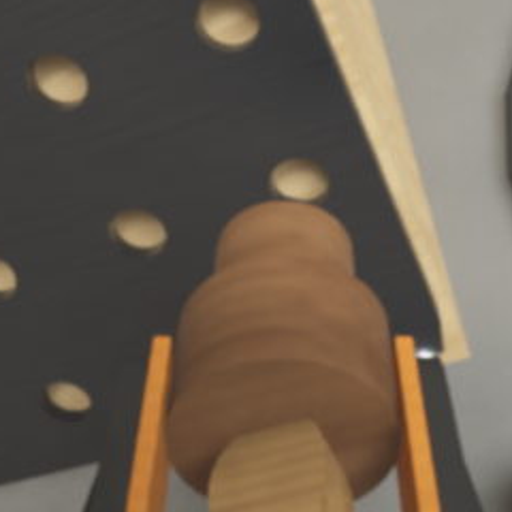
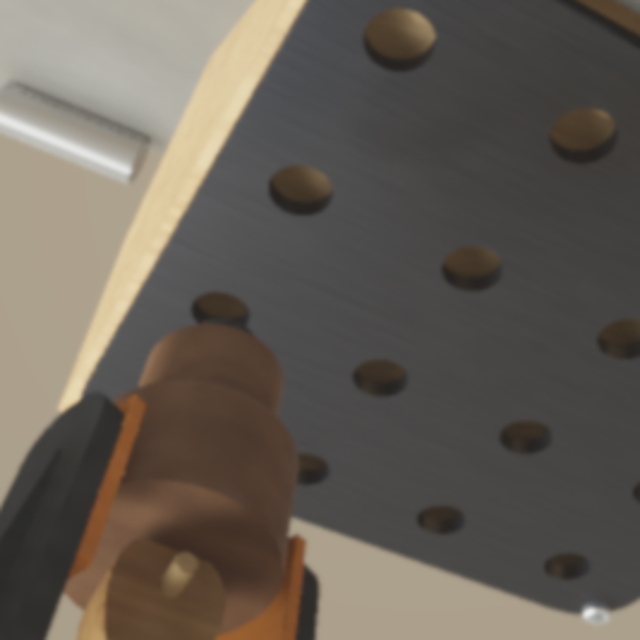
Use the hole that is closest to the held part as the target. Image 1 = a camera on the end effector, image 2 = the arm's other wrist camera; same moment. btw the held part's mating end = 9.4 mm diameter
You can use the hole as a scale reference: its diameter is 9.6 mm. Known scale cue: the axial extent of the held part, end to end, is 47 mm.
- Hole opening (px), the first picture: [299, 184]
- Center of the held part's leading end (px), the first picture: [284, 223]
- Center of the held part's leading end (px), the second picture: [223, 345]
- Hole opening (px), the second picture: [300, 191]
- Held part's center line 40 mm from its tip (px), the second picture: [152, 614]
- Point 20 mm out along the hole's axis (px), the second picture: [281, 286]
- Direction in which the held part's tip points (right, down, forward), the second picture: [-0.01, -0.49, 0.87]
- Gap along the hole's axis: 25.5 mm
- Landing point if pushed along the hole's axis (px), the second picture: [255, 218]
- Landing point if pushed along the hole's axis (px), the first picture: [300, 135]

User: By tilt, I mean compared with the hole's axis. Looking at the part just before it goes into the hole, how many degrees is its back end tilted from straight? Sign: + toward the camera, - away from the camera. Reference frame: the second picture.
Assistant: +8°

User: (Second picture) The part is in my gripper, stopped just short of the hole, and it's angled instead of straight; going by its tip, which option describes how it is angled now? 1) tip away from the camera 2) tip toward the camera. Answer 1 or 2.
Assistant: 1

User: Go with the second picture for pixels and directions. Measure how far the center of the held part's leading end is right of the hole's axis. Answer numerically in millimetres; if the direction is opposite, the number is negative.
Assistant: -5.5

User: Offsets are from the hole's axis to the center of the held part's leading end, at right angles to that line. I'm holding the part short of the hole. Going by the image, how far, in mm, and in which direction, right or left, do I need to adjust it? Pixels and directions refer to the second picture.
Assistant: 5.5 mm, right

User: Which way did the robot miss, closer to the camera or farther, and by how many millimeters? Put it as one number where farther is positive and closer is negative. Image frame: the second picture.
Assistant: +7.1 mm

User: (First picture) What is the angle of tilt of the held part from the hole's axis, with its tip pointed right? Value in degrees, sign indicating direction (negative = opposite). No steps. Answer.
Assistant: -6

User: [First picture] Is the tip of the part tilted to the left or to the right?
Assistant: The tip is tilted to the left.
